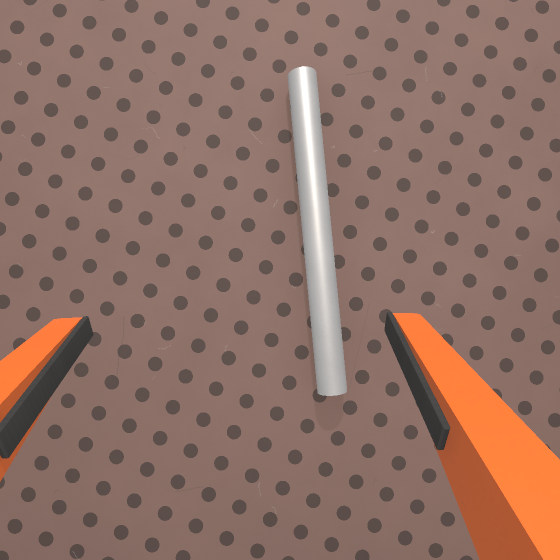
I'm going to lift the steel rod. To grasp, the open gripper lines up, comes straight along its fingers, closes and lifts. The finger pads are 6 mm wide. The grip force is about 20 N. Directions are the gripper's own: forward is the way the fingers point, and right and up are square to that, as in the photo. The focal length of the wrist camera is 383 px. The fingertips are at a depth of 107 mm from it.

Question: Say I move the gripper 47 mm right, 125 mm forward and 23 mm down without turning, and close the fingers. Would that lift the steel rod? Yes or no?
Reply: Yes

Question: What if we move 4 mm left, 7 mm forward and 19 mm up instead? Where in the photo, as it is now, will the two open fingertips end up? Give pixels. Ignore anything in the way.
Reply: [71, 254] and [373, 251]

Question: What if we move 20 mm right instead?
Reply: [165, 324] and [457, 319]
